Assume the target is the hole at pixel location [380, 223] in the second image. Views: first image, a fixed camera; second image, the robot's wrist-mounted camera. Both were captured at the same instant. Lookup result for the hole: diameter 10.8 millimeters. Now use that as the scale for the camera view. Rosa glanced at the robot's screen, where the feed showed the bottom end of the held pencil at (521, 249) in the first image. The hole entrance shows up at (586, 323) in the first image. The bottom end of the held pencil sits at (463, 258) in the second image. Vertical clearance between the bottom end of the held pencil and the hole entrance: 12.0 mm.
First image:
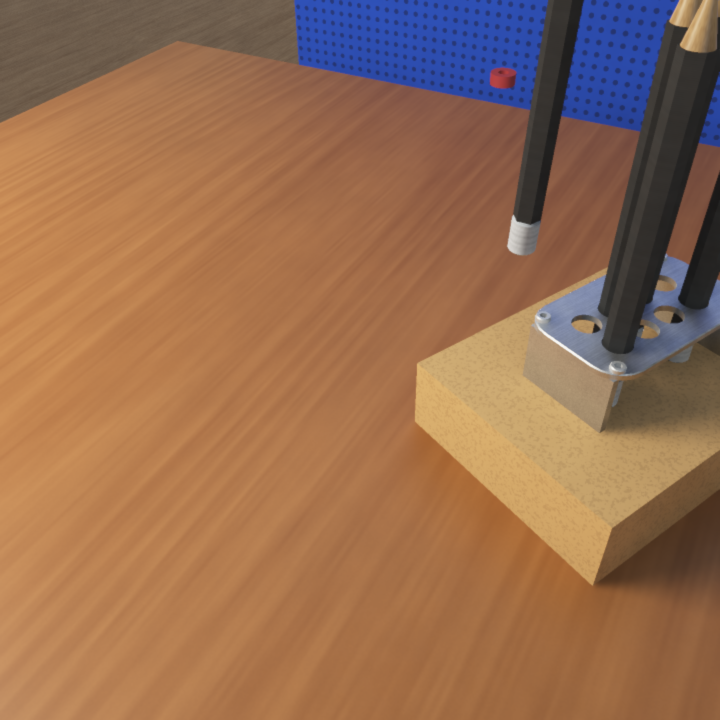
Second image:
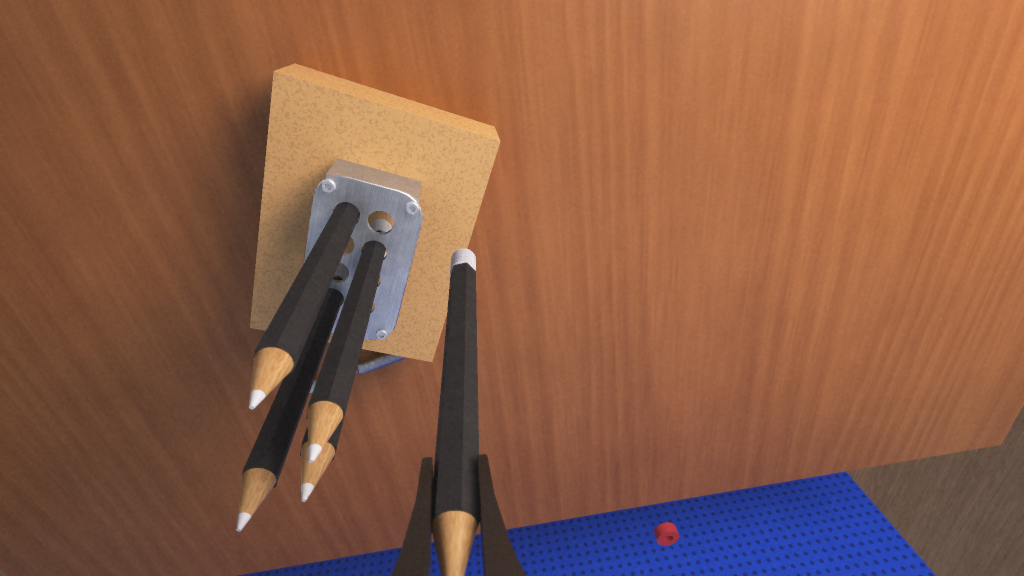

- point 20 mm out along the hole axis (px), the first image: (597, 277)
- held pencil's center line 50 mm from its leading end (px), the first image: (543, 123)
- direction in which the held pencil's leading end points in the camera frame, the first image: [0.00, 0.72, 0.69]
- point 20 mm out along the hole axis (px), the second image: (374, 242)
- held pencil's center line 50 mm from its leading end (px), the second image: (461, 321)
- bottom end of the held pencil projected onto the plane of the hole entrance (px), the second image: (462, 247)
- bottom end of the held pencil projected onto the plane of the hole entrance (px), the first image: (517, 275)
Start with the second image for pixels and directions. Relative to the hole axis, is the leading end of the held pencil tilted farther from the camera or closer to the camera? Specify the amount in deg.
farther, 1°
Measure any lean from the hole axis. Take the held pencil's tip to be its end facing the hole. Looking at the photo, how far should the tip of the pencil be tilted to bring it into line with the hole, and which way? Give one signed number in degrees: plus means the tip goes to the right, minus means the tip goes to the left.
-3°
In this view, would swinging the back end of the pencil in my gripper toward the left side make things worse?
Yes
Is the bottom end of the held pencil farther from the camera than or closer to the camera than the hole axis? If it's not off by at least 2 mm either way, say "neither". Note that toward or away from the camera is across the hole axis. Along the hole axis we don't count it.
farther
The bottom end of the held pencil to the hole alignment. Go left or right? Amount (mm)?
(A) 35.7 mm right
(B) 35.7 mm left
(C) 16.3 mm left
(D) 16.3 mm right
B
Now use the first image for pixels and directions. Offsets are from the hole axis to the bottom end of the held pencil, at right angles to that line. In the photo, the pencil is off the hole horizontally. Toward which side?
The left side
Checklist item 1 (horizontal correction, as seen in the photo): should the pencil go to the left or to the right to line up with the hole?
Right
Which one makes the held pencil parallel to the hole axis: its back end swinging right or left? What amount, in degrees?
left, 2°
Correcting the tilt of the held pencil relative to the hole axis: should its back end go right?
no
